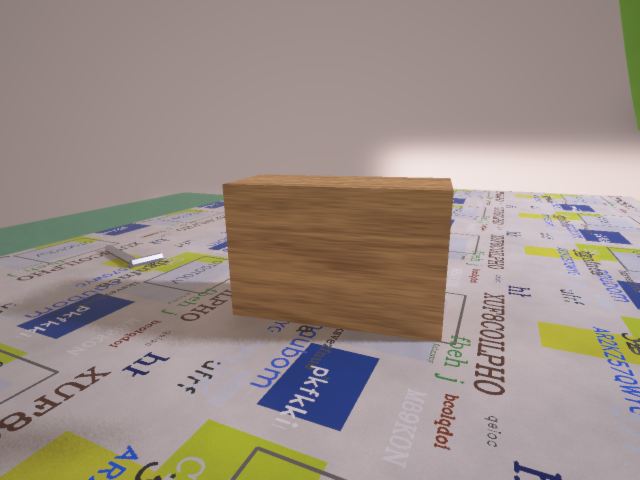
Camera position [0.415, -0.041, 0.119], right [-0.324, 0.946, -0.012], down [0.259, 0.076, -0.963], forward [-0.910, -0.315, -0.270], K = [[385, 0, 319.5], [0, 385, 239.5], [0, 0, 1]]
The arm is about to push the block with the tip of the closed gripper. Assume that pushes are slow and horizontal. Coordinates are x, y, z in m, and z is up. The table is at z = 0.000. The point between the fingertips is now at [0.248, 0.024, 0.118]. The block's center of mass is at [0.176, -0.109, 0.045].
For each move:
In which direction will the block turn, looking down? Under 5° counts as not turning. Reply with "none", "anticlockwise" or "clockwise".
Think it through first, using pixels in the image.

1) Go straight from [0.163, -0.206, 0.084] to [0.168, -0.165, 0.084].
Center of mass: [339, 247]
Path: [222, 182] to [268, 184]
Looking along the push, its line passes 0.001 m left of the center of mass.
That leaves almost no lever to turn it.
Answer: none
